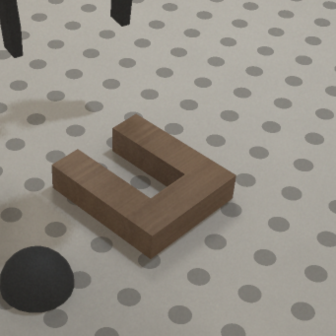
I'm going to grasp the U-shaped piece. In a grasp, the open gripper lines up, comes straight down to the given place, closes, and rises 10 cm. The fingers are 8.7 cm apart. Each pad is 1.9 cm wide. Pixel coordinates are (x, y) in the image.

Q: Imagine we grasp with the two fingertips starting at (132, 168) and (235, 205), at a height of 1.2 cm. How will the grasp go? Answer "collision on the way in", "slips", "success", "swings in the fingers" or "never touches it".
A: success
